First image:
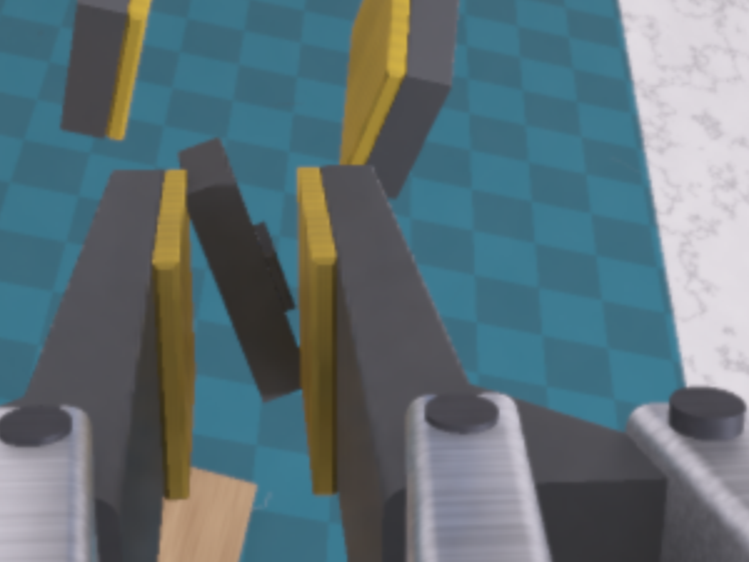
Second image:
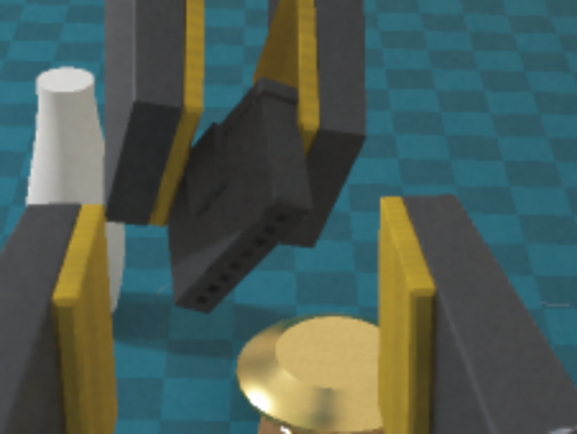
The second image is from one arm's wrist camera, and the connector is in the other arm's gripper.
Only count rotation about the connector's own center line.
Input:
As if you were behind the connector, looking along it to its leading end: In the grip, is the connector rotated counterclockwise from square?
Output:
Yes

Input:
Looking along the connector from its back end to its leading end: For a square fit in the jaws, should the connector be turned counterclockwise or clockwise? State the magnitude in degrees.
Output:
18° clockwise

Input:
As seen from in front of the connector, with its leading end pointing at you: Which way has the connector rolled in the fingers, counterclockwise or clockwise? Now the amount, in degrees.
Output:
18° clockwise

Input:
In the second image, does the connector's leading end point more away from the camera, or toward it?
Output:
Toward
